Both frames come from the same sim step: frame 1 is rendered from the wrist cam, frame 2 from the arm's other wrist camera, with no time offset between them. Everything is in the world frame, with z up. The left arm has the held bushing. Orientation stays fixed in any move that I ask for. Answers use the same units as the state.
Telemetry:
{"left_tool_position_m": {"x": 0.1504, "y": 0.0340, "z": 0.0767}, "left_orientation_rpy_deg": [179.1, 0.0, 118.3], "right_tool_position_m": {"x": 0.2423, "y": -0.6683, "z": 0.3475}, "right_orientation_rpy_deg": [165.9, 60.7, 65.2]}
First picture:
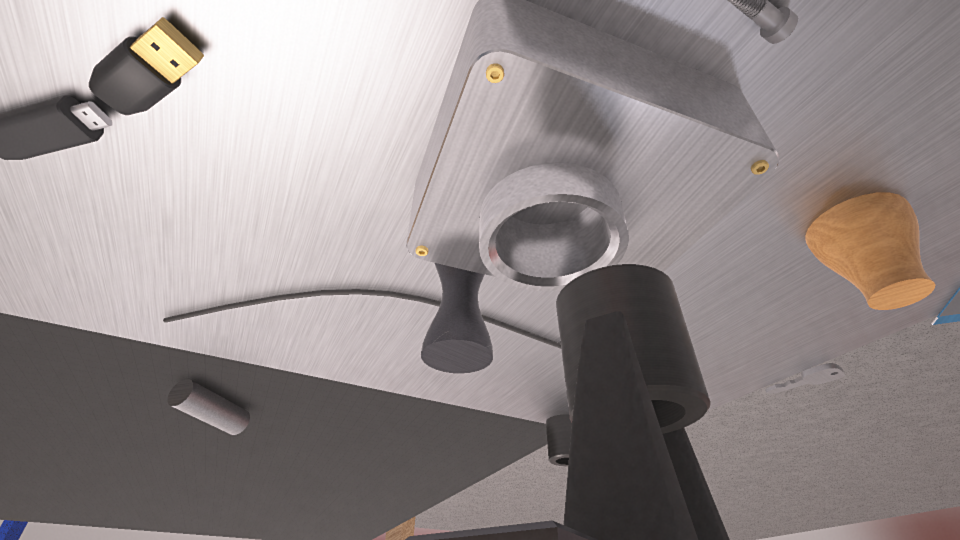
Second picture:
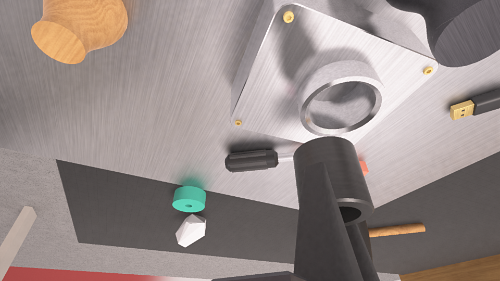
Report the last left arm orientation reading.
[179.1, 0.0, 118.3]
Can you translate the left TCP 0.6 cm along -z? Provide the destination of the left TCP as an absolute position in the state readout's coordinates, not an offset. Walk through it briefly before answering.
Now at {"x": 0.1504, "y": 0.0340, "z": 0.0767}
Move by {"x": 0.0000, "y": 0.0000, "z": -0.0060}
x: 0.1504 + 0.0000 = 0.1504
y: 0.0340 + 0.0000 = 0.0340
z: 0.0767 - 0.0060 = 0.0707
Answer: {"x": 0.1504, "y": 0.0340, "z": 0.0707}
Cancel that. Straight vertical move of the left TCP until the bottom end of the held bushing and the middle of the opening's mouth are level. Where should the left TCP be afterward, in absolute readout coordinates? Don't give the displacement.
{"x": 0.1504, "y": 0.0340, "z": 0.0548}
